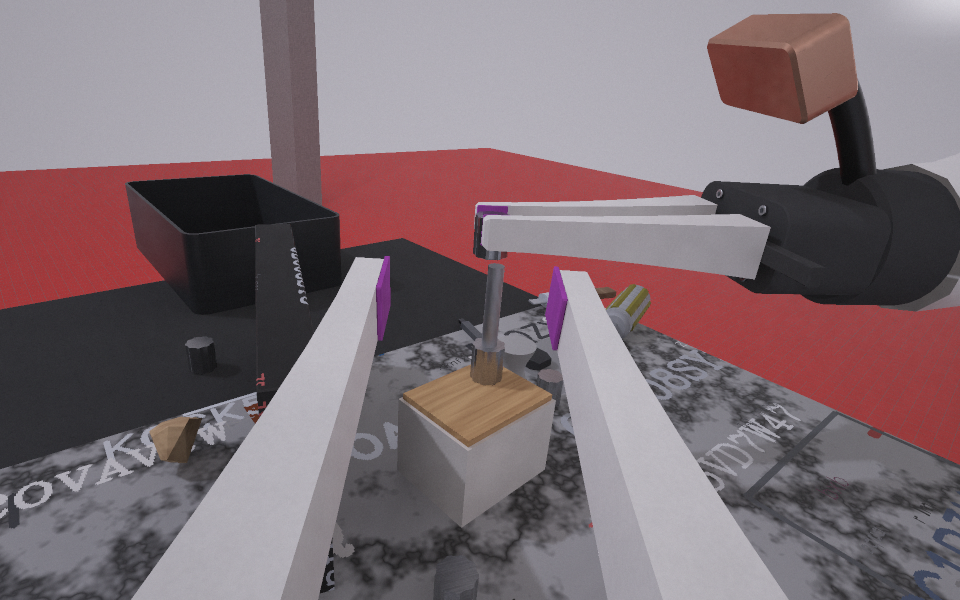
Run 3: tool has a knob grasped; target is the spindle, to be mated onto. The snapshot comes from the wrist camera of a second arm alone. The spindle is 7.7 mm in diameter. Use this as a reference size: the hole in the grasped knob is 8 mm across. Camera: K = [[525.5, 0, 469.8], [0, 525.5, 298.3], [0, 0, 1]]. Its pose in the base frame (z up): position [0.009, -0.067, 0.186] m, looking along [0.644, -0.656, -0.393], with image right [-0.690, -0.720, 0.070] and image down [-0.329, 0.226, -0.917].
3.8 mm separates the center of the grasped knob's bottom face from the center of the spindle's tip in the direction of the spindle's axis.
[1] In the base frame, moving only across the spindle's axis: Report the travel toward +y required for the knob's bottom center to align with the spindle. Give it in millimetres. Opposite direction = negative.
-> 0.9
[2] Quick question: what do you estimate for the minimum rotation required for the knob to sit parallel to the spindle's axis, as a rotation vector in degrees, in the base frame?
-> [1, 0, 0]
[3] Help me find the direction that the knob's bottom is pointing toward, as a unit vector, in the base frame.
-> [0.00, -0.01, -1.00]
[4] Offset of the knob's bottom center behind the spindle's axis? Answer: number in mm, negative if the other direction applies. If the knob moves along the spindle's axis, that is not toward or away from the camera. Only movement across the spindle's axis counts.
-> 4.2
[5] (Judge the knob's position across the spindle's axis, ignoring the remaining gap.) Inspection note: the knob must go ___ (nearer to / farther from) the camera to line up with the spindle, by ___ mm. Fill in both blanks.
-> Nearer to, 4.2 mm
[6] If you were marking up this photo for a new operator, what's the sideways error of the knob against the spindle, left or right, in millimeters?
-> Left, 3.4 mm
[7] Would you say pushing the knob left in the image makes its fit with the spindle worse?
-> Yes
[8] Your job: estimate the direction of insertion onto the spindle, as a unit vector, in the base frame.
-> [0.00, 0.00, -1.00]
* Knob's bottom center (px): (490, 254)
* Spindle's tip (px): (496, 266)
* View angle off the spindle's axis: 71 deg
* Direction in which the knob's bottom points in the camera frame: [-0.06, 0.92, 0.40]
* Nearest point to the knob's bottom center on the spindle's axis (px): (497, 258)
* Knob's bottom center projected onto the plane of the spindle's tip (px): (489, 262)
